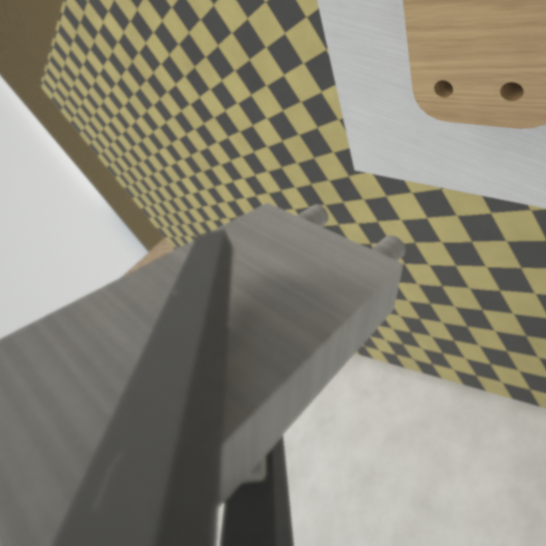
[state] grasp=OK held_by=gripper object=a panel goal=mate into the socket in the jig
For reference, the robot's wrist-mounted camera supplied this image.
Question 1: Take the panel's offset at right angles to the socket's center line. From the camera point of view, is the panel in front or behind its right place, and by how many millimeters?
Behind, 3 mm

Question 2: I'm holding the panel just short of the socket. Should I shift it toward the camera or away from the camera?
I should shift it toward the camera.

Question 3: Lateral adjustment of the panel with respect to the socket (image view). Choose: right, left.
Right

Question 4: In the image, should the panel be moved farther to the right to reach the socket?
Yes

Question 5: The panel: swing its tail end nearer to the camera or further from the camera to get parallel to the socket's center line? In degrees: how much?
17 degrees further

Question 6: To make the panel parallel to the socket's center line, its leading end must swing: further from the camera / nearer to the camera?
nearer

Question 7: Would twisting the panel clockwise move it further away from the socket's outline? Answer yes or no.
Yes

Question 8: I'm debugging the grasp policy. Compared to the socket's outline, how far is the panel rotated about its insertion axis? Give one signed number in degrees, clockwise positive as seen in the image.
8°

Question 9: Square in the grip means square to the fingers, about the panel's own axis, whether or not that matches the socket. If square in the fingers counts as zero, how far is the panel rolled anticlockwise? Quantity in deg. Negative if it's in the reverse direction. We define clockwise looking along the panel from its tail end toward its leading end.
-8

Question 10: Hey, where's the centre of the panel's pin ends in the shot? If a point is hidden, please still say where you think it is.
[355, 228]

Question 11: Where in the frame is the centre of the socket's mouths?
[475, 90]

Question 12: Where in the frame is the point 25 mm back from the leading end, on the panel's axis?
[291, 276]

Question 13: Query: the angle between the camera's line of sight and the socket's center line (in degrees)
33

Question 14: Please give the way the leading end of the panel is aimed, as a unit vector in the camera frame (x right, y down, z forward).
[0.66, -0.31, 0.68]

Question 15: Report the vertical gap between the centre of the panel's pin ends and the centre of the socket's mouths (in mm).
69

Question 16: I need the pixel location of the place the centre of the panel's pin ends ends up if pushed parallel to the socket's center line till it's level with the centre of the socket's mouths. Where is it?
[462, 93]

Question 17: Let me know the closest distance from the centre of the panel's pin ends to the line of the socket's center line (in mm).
4
